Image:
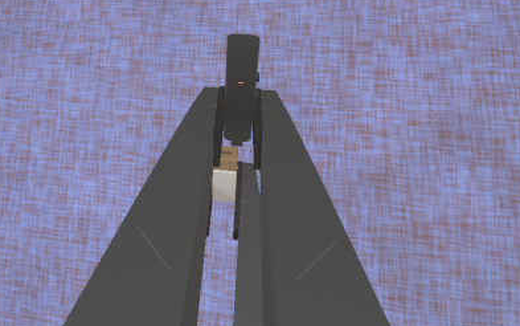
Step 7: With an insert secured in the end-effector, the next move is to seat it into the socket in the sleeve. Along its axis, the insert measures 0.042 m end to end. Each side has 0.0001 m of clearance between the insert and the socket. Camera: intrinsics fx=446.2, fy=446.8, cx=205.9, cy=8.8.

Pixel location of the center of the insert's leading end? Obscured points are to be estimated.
(236, 145)
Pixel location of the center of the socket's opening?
(225, 152)
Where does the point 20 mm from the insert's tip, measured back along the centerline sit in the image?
(239, 100)
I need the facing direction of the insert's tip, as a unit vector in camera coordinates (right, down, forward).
[0.00, 0.81, 0.59]
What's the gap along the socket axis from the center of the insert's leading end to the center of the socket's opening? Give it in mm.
3.2 mm
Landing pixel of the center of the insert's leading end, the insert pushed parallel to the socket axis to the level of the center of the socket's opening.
(236, 151)
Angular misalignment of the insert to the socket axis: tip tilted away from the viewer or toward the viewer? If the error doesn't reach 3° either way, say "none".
none
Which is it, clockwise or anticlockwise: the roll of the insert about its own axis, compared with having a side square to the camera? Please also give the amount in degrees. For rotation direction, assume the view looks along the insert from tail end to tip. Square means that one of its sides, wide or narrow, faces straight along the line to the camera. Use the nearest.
Can't tell exactly from this view: somewhere between 26° clockwise and 6° anticlockwise. A closer look or another angle would help.
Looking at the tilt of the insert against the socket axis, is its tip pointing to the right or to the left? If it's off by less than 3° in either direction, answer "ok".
ok
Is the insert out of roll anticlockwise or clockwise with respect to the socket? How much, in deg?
Hard to tell from this view: probably between 14° clockwise and 17° anticlockwise. A closer look or another angle would help.
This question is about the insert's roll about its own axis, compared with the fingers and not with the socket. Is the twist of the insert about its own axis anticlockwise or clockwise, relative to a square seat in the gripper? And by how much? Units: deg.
Unclear from this view: probably between 28° clockwise and 4° anticlockwise. A closer look or another angle would help.
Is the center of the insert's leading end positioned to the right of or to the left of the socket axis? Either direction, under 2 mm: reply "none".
right
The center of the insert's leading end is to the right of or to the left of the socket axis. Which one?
right
